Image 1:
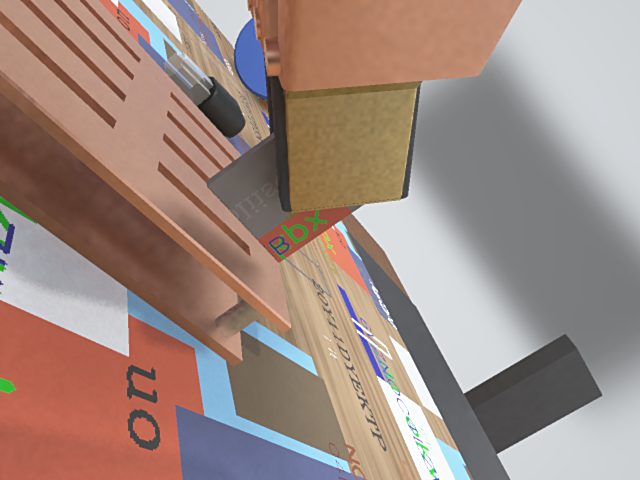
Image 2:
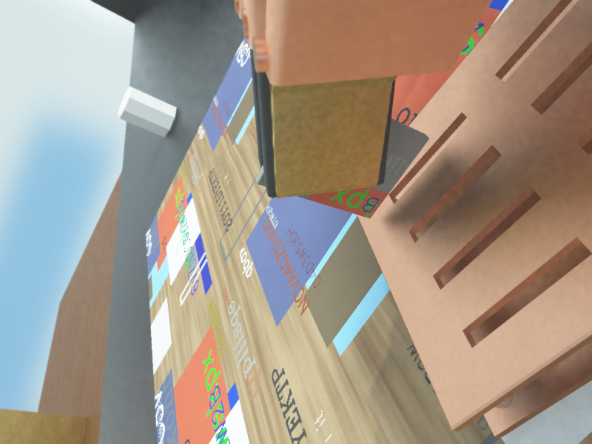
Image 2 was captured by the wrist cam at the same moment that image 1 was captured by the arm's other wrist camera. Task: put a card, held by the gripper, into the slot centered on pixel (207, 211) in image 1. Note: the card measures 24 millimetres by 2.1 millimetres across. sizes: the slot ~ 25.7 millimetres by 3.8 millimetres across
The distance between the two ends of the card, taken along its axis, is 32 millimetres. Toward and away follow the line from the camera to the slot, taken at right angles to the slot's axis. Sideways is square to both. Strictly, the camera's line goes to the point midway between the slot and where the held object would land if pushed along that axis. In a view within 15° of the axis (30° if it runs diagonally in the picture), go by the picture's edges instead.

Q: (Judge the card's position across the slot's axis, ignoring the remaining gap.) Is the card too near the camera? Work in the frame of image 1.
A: No
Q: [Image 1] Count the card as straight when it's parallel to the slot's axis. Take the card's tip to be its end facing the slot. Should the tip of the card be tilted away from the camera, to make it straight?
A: Yes
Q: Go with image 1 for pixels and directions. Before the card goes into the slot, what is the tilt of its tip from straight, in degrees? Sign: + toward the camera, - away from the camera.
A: +5°
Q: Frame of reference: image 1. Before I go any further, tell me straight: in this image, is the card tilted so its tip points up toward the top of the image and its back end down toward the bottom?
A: Yes
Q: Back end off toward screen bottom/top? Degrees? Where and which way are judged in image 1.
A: Toward screen bottom, 2°
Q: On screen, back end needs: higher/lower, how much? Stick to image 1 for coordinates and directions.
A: Higher, 2°
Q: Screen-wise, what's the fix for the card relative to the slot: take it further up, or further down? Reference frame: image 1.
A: Take it further up on the screen.
